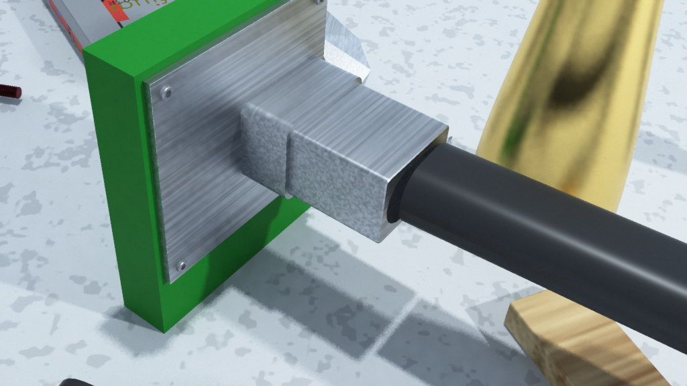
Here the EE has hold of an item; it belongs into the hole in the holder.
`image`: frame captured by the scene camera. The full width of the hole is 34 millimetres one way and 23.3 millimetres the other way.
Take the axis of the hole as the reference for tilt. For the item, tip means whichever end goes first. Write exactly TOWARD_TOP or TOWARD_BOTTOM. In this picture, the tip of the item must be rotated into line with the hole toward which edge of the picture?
TOWARD_TOP
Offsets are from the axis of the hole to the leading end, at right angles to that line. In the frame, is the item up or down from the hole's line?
It's up from the line in the frame.
